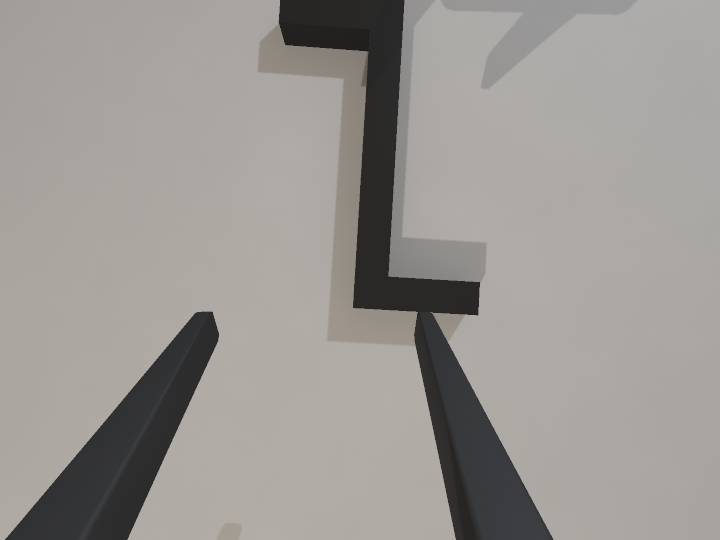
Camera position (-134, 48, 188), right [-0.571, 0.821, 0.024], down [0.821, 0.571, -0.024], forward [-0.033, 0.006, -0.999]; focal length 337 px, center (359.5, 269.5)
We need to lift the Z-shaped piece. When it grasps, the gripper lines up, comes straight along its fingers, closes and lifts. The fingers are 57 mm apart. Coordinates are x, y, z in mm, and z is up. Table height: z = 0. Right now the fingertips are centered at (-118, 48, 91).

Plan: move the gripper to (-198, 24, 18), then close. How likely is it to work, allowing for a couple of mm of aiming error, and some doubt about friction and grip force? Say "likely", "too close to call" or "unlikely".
too close to call
